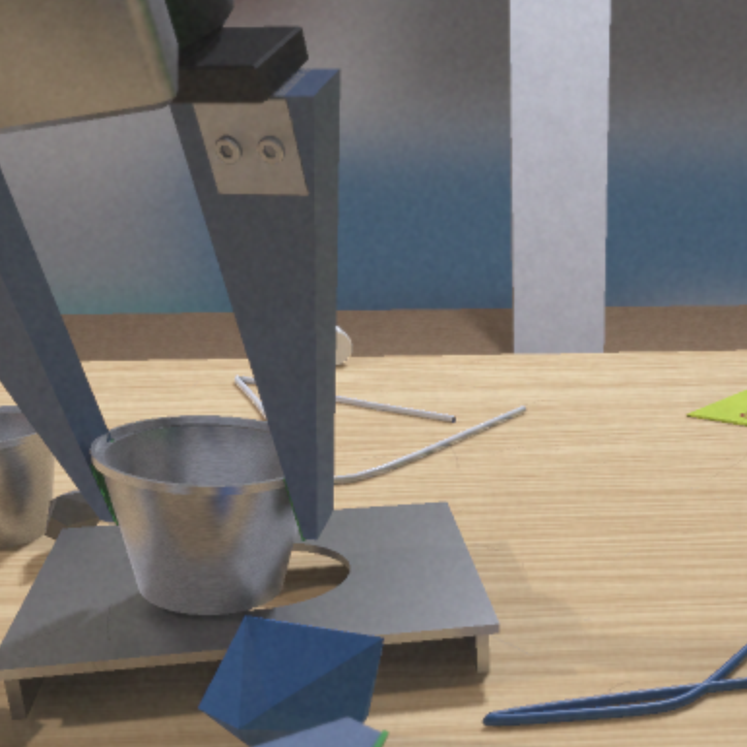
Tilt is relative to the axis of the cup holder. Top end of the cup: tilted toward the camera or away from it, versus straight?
Toward

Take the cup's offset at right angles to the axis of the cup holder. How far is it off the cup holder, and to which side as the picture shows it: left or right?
11.9 mm to the left

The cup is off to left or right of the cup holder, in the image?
Left

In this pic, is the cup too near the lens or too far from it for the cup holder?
Too near

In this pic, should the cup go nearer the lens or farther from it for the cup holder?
Farther

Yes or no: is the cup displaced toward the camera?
Yes

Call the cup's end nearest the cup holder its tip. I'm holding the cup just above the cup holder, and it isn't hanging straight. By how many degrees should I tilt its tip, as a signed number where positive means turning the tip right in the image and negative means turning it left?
5°

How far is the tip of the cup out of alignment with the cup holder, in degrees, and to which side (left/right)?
5 degrees, left

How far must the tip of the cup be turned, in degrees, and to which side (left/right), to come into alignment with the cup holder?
5 degrees, right
